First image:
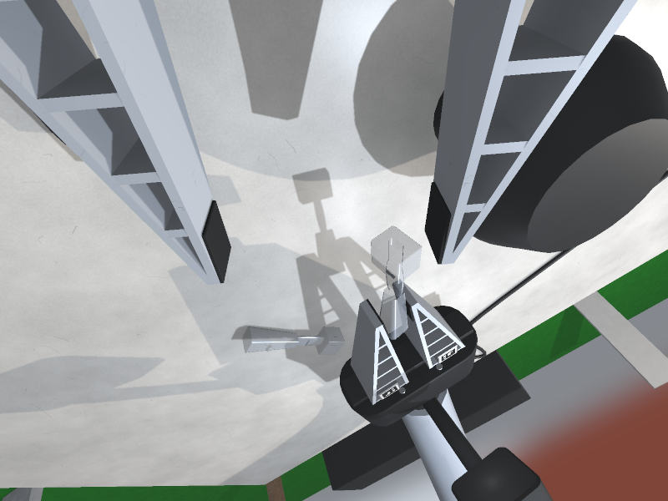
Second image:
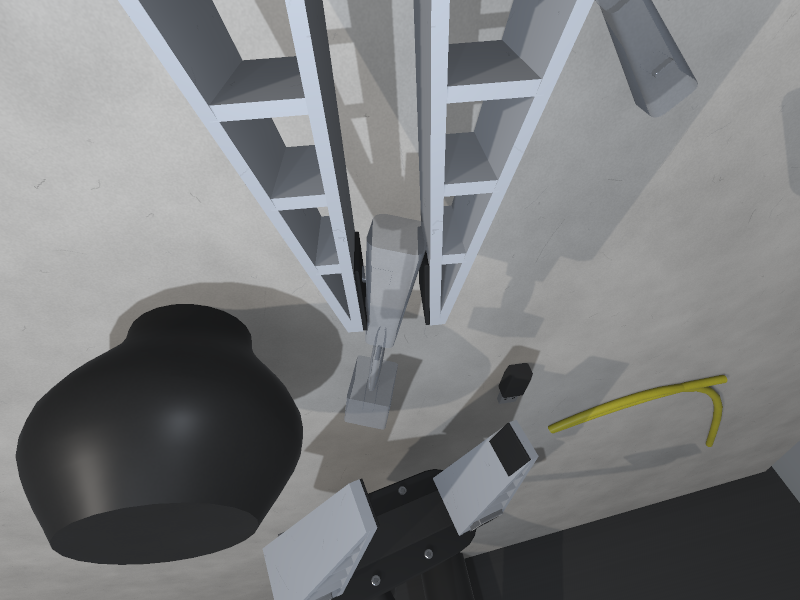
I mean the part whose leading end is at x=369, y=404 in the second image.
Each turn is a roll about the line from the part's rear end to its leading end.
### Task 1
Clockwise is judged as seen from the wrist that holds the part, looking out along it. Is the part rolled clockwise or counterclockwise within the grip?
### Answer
clockwise
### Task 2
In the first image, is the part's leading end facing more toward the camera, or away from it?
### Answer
toward
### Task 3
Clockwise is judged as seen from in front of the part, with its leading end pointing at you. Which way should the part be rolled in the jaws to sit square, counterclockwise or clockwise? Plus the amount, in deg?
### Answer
12 degrees clockwise
